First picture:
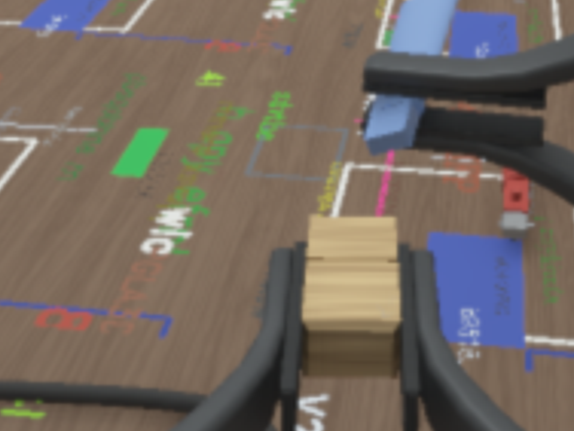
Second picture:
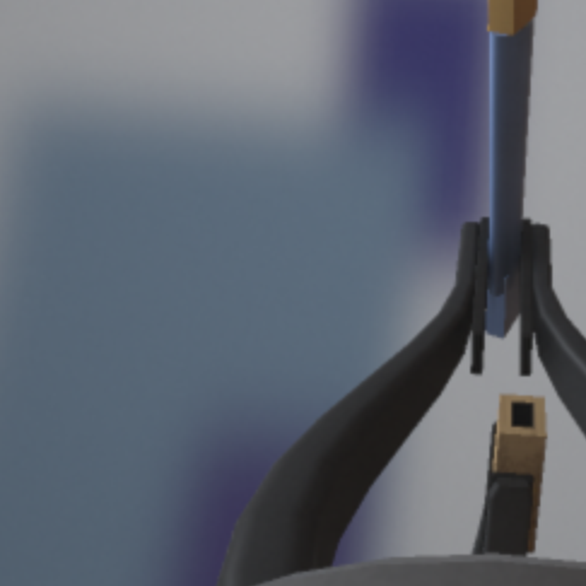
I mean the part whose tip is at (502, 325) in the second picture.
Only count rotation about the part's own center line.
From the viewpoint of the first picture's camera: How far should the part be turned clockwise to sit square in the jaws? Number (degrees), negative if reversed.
22

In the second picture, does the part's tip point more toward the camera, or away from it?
away
